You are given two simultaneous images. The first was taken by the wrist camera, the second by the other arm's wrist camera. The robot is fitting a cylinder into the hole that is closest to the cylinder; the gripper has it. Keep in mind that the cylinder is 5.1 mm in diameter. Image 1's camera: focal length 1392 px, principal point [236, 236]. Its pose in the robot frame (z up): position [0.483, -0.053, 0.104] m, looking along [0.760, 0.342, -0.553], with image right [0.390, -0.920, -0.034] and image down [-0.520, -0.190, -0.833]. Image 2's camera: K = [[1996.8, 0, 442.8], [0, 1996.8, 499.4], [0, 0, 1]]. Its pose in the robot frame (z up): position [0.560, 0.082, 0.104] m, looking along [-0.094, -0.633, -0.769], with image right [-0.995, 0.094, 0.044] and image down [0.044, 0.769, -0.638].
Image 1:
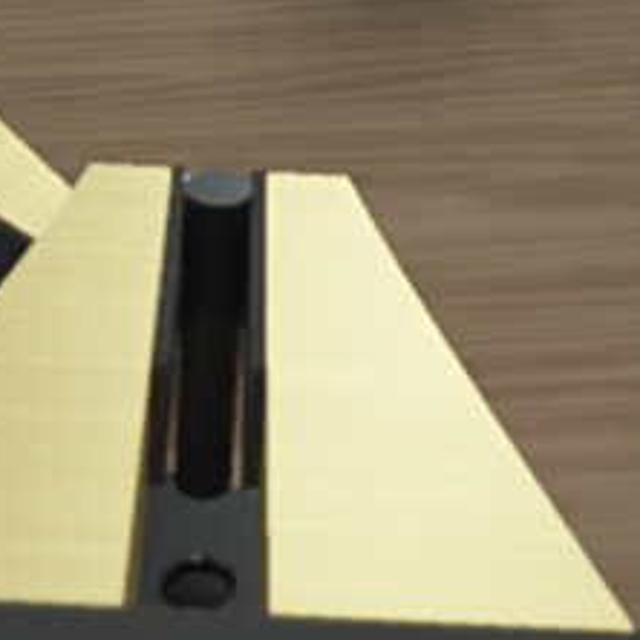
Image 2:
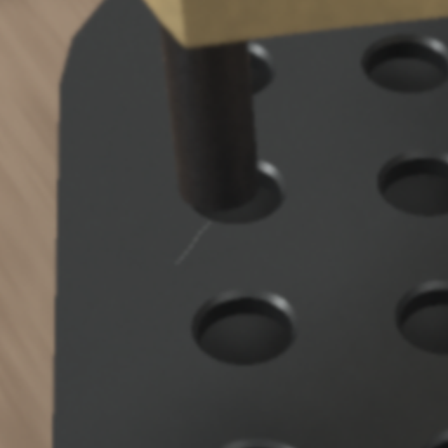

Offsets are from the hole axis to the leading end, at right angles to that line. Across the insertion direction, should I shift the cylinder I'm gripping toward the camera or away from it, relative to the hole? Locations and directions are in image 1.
I should shift it toward the camera.
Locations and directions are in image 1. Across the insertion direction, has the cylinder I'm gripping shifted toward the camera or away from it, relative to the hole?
It has shifted away from the camera.
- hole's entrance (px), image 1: [197, 583]
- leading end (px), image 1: [202, 480]
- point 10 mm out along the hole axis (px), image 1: [191, 503]
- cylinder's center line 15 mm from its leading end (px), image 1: [210, 341]
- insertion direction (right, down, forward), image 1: [0.03, 0.83, 0.55]
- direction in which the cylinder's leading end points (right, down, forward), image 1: [-0.05, 0.83, 0.55]
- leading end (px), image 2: [219, 186]
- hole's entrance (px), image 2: [245, 326]
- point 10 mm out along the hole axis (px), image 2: [240, 214]
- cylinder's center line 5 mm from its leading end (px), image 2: [212, 119]
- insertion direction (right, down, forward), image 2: [-0.04, 0.64, 0.77]
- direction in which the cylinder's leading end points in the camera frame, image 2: [0.00, 0.69, 0.72]
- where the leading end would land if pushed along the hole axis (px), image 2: [226, 320]
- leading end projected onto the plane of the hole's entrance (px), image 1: [209, 576]
